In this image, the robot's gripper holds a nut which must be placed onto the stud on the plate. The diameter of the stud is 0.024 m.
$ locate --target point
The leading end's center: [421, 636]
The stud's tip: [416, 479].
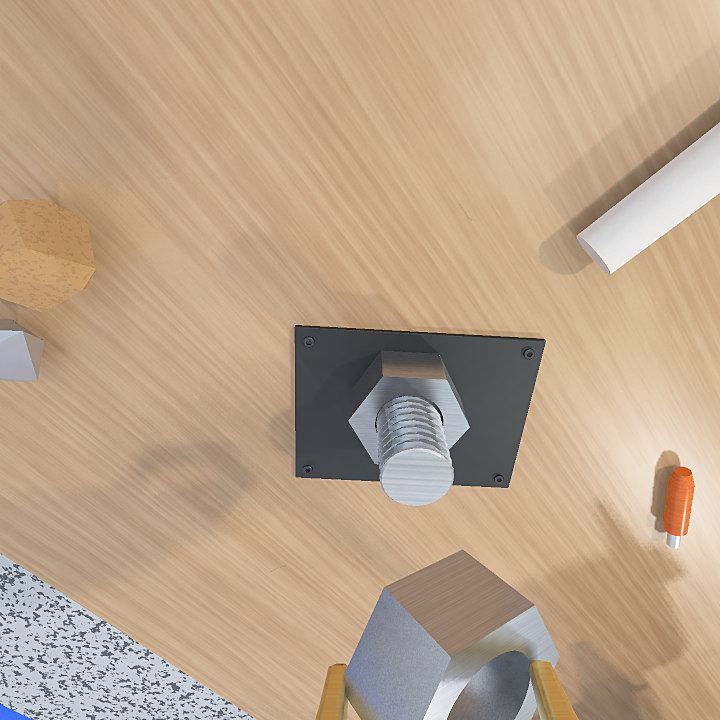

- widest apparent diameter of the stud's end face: 70 px
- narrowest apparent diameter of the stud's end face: 54 px
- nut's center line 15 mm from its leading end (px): [468, 687]
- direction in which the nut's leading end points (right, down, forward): [-0.54, -0.23, 0.81]
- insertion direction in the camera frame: [0.01, -0.46, 0.89]
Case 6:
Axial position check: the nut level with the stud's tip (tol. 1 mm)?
no
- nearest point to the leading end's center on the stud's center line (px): [436, 621]
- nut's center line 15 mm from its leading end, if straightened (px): [429, 708]
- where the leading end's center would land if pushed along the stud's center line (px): [406, 493]
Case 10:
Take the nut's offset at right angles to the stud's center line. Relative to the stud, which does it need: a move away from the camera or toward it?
toward
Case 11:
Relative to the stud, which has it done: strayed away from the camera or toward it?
away
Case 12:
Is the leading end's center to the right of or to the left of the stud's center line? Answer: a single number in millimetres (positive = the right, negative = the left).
-3.8
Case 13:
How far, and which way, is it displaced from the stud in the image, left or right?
3.8 mm left
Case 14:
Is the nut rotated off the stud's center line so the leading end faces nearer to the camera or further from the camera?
further
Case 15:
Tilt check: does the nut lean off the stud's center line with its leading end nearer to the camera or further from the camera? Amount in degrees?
6° further
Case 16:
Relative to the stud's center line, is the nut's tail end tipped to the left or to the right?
right
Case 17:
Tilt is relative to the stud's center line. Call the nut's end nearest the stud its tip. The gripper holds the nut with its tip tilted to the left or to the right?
The tip is tilted to the left.
